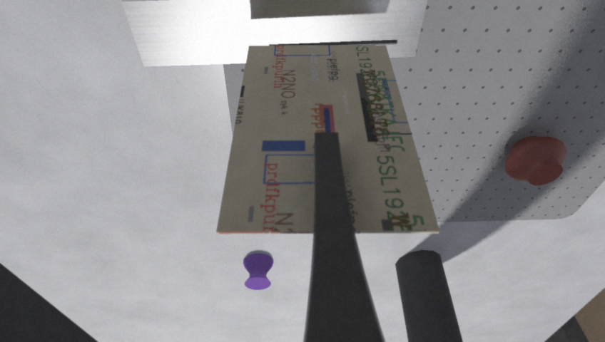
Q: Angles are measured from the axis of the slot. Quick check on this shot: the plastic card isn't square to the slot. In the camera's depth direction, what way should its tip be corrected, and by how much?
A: Away from the camera, 2°

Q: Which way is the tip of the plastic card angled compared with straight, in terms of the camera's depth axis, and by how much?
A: Toward the camera, 2°

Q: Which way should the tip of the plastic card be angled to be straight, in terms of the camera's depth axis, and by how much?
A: Away from the camera, 2°

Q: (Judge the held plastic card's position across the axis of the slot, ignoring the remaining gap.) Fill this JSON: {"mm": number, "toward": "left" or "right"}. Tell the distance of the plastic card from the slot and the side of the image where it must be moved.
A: {"mm": 6.6, "toward": "right"}

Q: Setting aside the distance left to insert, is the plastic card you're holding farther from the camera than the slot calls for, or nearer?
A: Nearer

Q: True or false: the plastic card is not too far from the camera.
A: True

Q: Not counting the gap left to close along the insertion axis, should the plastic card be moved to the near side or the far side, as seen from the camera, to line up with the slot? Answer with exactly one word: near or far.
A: far

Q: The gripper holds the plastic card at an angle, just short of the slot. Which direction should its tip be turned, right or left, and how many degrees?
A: Left, 3 degrees

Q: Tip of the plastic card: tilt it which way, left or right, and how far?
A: 3° to the left
